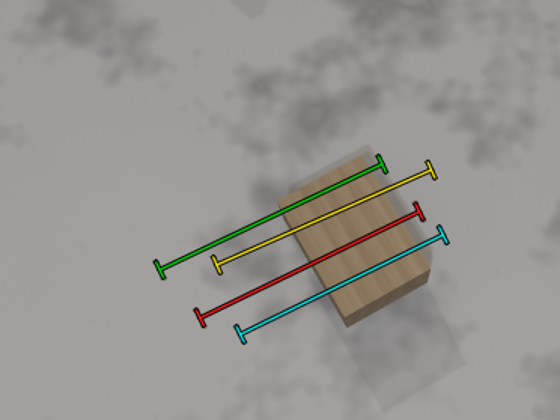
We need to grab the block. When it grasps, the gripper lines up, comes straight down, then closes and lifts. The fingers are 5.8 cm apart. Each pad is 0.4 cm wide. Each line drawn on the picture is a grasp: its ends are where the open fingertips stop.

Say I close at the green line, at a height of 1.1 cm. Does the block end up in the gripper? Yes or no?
No
